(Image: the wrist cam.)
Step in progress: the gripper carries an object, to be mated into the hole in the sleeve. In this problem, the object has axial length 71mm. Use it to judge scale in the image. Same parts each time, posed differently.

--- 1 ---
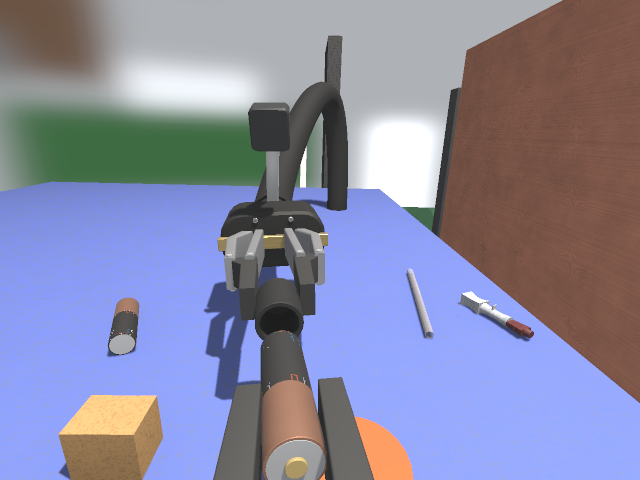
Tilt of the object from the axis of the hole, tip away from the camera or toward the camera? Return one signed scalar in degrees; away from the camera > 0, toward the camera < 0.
5
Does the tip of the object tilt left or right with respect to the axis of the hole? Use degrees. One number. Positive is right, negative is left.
-2
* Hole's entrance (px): (279,324)
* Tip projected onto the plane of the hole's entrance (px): (279,328)

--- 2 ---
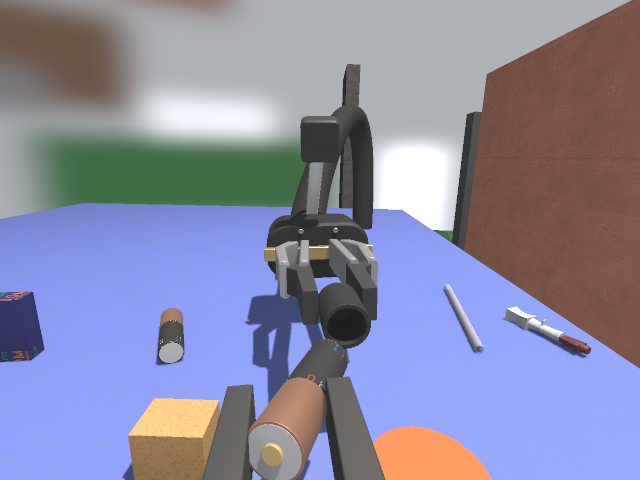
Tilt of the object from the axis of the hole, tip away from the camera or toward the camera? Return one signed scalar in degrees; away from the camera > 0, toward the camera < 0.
15
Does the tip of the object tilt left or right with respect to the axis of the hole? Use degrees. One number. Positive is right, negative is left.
19
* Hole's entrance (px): (347,326)
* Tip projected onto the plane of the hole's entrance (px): (324,342)

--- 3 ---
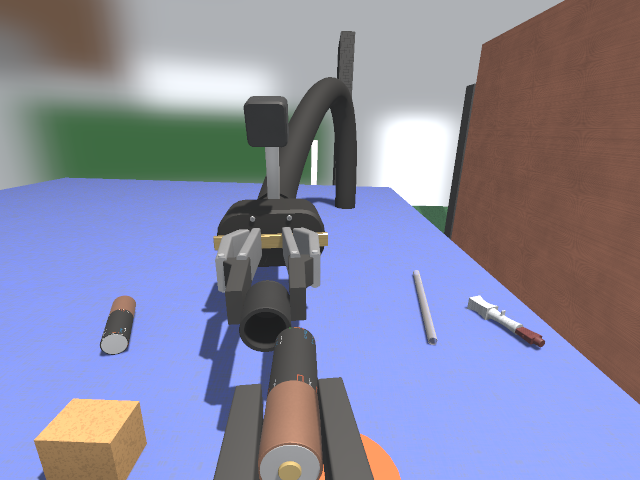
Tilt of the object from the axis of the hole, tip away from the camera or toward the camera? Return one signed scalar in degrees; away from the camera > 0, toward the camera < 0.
3
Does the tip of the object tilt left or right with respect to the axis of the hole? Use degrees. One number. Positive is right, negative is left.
4
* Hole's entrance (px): (265,330)
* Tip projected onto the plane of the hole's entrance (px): (294,334)

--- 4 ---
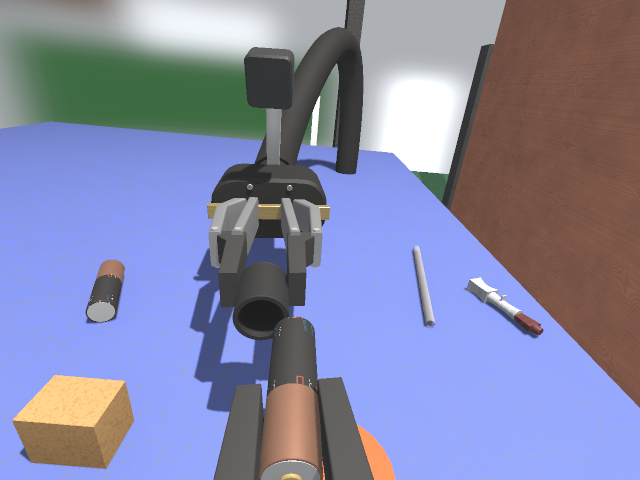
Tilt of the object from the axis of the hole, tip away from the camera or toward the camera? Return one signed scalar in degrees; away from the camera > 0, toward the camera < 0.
0
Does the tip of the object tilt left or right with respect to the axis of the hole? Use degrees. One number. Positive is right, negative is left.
3
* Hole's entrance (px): (261,319)
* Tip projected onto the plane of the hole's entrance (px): (294,331)

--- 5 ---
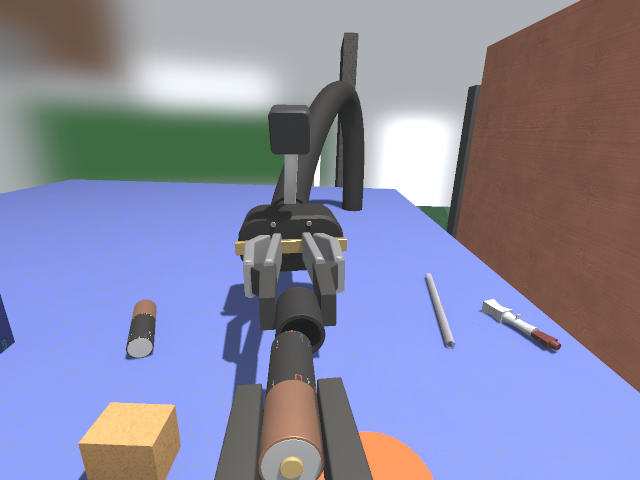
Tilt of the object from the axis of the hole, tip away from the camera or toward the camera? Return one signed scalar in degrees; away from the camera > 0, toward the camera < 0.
6
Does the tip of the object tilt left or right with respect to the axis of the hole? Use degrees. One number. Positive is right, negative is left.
1
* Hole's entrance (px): (300,336)
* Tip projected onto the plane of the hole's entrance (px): (290,336)

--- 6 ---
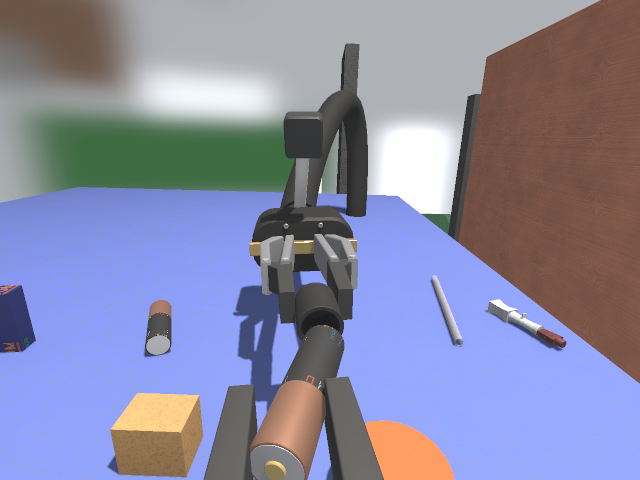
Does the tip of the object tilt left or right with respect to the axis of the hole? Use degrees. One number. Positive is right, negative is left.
20
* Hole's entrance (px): (320,327)
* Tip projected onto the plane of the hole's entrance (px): (319,320)

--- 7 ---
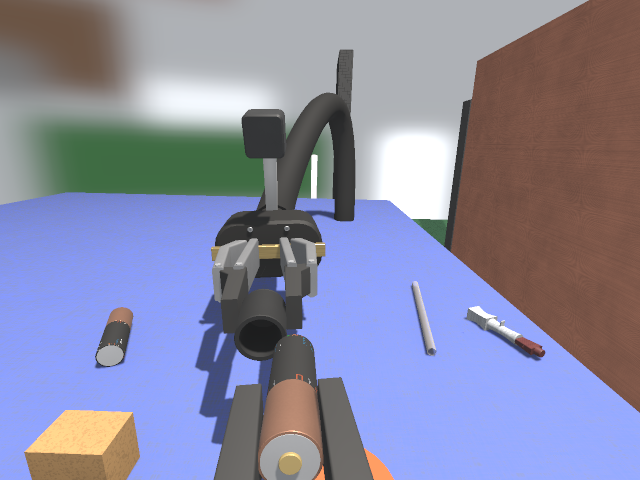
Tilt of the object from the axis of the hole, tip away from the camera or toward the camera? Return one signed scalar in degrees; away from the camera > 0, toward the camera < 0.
7
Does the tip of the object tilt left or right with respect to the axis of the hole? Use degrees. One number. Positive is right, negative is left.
3
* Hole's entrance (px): (260,338)
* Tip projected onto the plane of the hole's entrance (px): (293,344)

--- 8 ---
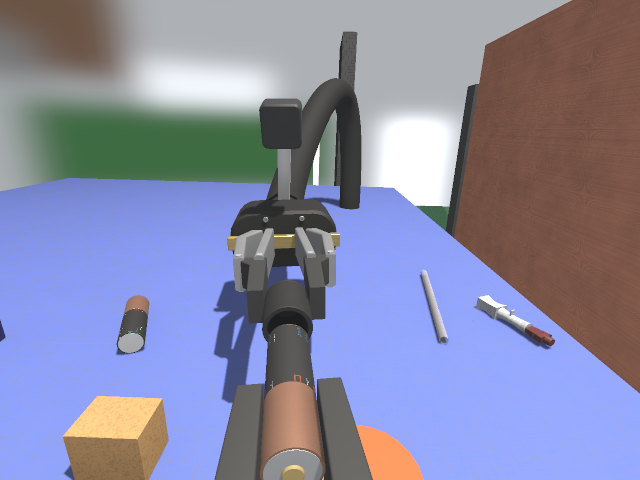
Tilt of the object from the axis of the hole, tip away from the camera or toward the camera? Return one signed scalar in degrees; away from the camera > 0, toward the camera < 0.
0
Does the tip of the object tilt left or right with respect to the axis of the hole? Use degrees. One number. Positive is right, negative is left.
0
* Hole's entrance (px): (287,329)
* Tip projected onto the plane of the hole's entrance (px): (287,329)
